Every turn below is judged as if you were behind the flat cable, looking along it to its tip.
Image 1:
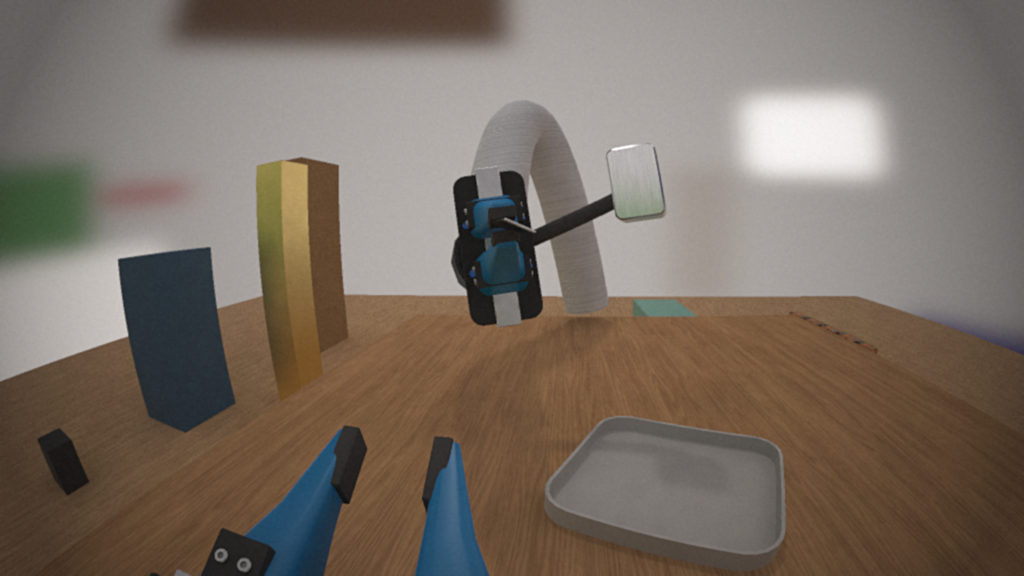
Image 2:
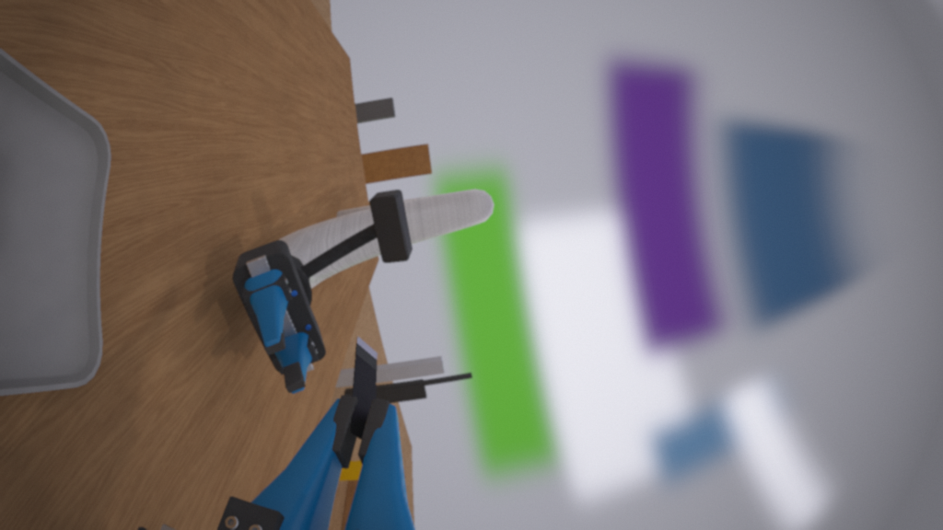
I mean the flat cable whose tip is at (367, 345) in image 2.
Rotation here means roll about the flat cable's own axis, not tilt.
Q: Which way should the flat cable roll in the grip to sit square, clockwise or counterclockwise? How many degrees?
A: Clockwise, 29°
